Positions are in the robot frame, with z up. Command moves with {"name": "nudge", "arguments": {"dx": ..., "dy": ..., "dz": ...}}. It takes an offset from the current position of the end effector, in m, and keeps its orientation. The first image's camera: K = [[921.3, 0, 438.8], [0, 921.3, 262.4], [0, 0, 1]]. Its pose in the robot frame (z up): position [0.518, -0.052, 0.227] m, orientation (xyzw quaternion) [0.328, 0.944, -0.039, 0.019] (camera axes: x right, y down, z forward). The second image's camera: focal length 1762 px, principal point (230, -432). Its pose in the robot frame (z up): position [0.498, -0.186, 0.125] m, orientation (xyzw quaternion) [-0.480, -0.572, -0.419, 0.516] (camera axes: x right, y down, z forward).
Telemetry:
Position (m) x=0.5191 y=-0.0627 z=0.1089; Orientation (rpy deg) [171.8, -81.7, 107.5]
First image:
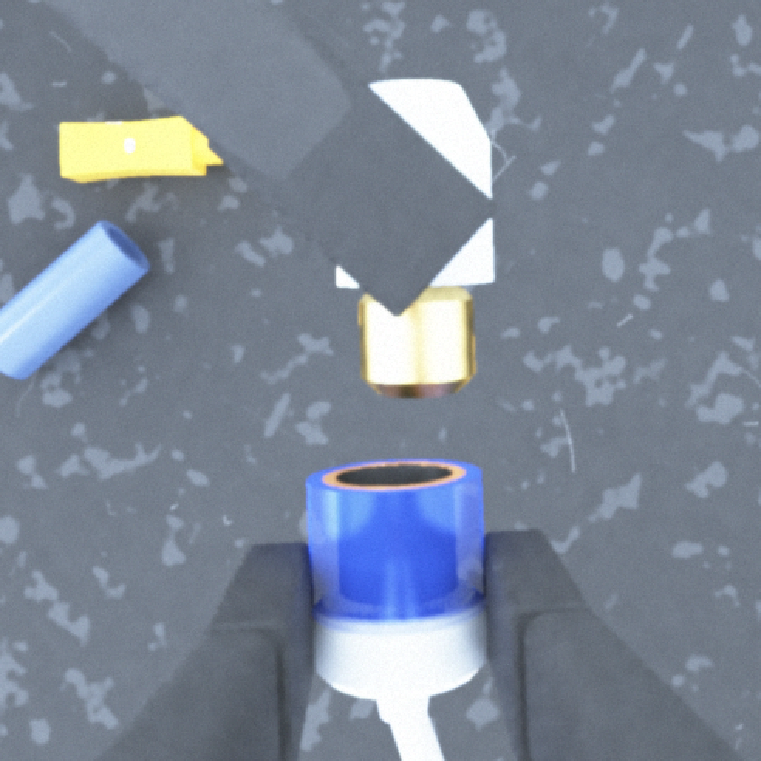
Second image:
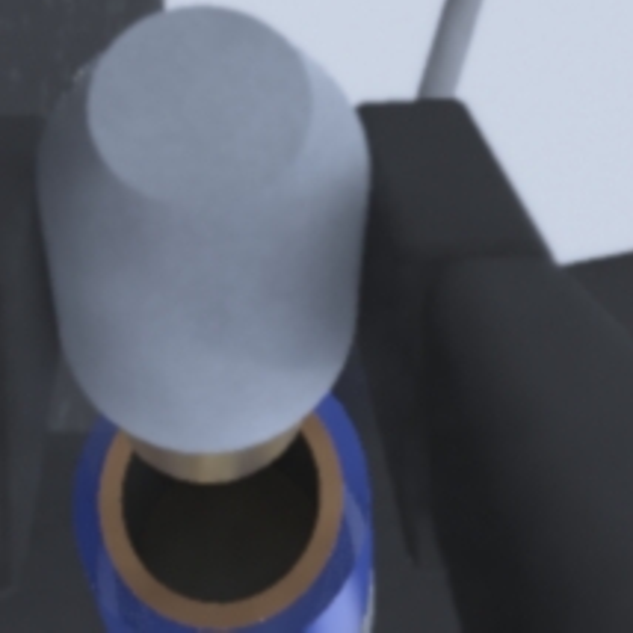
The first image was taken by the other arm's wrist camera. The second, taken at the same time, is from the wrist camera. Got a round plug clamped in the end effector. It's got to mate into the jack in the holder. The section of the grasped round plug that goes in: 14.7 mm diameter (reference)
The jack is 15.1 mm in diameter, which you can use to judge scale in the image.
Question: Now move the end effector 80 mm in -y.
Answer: {"name": "nudge", "arguments": {"dx": 0.0000, "dy": -0.0800, "dz": 0.0000}}

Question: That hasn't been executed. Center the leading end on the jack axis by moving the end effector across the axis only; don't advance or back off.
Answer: {"name": "nudge", "arguments": {"dx": 0.0029, "dy": -0.0021, "dz": 0.0003}}
